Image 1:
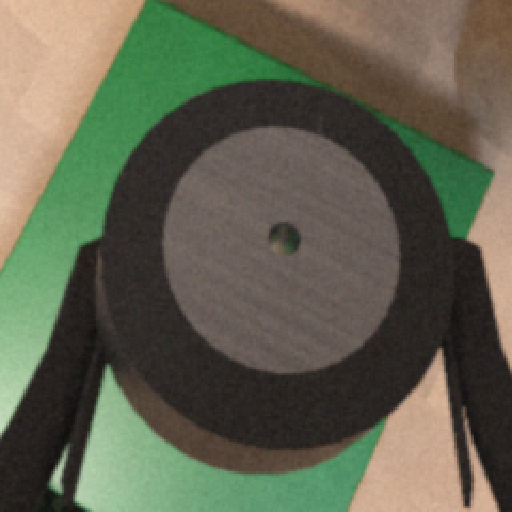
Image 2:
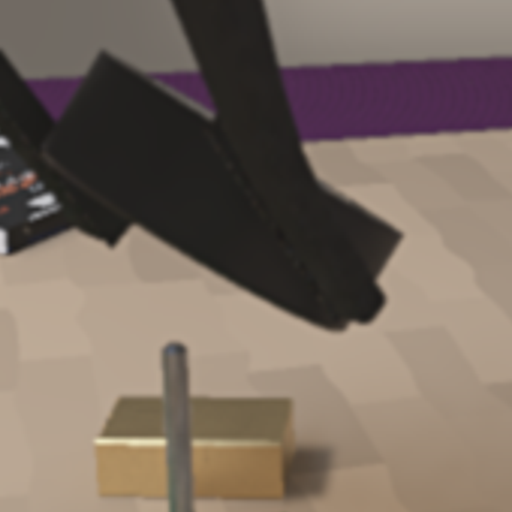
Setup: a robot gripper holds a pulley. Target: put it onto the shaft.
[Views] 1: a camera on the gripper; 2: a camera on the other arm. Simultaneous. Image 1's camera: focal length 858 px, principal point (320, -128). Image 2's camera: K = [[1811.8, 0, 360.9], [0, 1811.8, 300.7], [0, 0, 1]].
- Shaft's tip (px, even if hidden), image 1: (268, 286)
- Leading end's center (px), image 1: (262, 279)
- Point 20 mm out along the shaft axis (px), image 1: (260, 325)
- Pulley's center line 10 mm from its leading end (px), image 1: (276, 254)
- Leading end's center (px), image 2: (193, 242)
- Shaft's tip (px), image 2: (174, 343)
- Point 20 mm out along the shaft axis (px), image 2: (168, 202)
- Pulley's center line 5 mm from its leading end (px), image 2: (212, 211)
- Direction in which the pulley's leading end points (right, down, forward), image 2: [-0.52, 0.85, 0.07]
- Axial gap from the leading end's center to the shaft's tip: 13 mm
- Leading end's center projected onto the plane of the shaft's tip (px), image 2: (197, 335)
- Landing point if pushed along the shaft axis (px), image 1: (268, 257)

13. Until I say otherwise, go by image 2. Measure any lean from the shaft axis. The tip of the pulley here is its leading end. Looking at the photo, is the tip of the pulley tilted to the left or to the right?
To the left.

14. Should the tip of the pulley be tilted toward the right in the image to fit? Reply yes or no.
yes

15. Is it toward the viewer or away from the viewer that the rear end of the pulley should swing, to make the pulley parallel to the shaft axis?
Toward

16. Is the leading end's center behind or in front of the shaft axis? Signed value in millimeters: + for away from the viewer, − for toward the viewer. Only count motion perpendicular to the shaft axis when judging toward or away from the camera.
+3

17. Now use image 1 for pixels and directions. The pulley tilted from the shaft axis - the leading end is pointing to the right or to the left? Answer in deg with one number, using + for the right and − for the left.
-13

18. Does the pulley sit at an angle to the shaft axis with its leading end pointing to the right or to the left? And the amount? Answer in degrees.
13 deg left
